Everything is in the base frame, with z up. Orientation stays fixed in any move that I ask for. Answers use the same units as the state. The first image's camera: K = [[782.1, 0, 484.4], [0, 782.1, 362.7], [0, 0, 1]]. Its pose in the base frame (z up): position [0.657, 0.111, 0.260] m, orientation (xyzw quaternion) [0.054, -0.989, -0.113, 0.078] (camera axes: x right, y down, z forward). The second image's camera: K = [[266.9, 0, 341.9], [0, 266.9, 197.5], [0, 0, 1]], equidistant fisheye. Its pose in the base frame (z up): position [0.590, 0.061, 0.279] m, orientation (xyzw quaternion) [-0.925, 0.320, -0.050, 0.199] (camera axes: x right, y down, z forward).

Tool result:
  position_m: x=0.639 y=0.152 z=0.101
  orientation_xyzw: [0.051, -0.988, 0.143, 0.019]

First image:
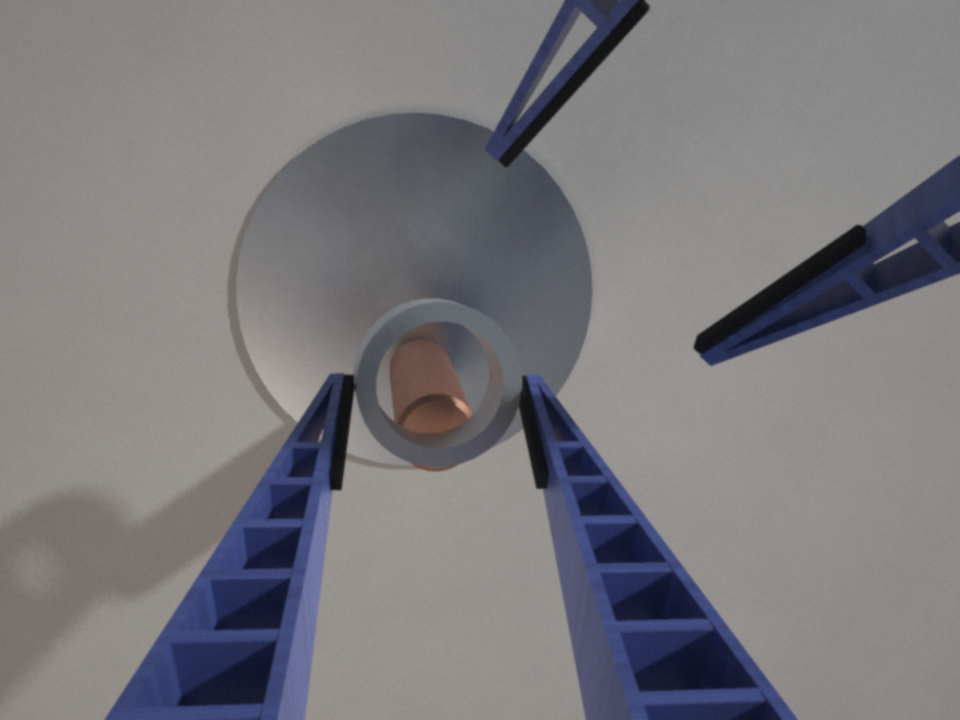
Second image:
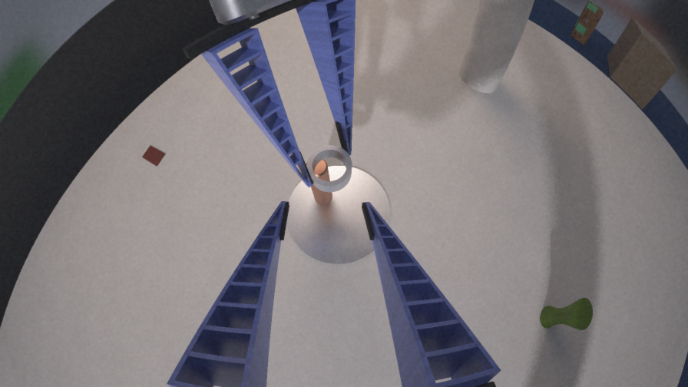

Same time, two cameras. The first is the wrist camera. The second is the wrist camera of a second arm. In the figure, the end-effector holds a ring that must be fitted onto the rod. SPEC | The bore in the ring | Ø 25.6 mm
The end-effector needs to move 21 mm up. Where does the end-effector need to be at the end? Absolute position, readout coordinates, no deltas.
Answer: x=0.639 y=0.152 z=0.122
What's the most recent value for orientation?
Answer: [0.051, -0.988, 0.143, 0.019]
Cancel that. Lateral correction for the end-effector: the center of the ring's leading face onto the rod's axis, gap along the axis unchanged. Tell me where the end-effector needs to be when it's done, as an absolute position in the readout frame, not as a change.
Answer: x=0.635 y=0.168 z=0.101
